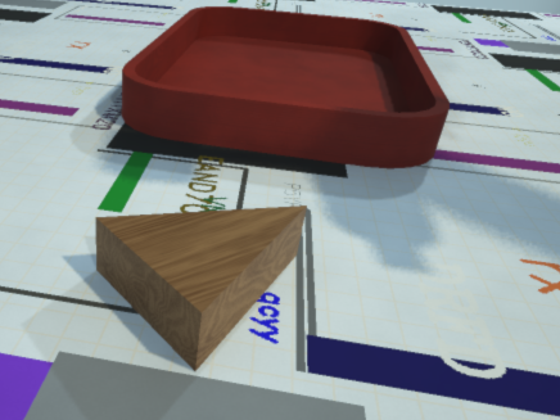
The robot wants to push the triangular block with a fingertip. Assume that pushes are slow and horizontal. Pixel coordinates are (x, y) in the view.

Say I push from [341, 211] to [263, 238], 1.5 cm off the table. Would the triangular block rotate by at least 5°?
No
